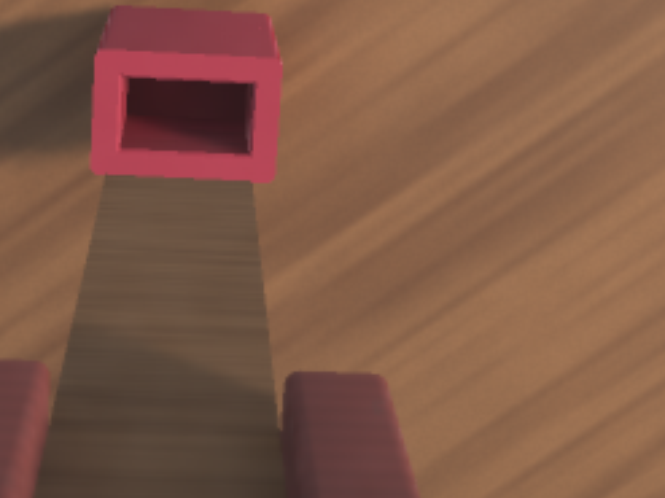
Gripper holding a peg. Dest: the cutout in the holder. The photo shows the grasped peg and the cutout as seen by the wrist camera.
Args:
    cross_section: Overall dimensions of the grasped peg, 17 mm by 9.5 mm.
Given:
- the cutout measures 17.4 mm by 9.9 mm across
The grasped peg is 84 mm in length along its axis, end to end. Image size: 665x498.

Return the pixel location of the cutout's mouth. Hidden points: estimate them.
(186, 117)

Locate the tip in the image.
(177, 214)

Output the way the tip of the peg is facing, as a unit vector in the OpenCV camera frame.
[-0.04, -0.20, 0.98]

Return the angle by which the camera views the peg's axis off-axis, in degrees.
20

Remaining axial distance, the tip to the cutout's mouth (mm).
22.9 mm

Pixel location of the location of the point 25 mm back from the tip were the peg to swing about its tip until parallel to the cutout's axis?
(172, 302)

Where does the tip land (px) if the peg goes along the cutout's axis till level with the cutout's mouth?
(180, 155)

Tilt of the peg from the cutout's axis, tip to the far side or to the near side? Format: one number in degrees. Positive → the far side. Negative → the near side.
0

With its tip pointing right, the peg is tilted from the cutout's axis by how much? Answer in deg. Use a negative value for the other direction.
0

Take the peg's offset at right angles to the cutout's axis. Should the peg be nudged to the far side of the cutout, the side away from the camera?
No

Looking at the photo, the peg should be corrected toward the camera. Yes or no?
Yes

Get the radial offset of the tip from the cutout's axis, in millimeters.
5.4
